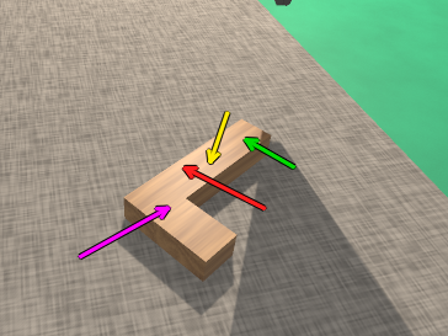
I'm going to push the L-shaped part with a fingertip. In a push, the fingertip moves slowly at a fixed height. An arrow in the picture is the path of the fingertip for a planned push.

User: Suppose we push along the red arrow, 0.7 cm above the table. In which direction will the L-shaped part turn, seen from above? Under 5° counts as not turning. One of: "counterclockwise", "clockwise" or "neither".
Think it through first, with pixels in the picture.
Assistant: The push goes from (263, 208) to (185, 168).
In the picture, it goes mostly left.
The center of mass is at (200, 188).
The push's line passes above the center of mass.
Pushing left, above the center of mass, turns it counterclockwise.
Answer: counterclockwise
